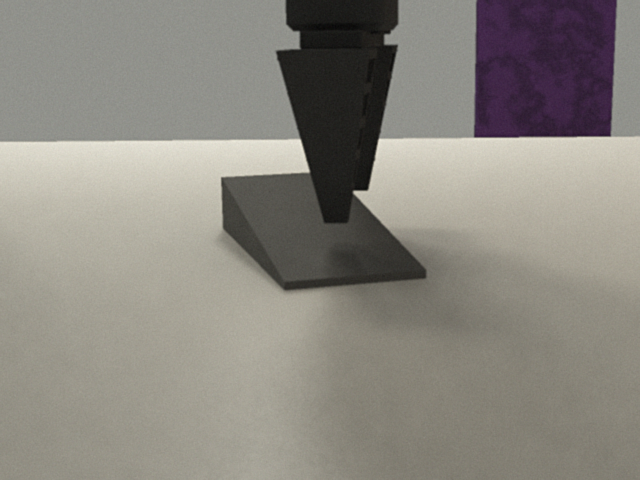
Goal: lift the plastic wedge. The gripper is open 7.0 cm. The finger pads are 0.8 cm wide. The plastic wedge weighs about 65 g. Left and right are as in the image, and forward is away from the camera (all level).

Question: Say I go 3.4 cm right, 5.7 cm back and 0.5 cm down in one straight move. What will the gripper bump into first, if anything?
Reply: Nothing
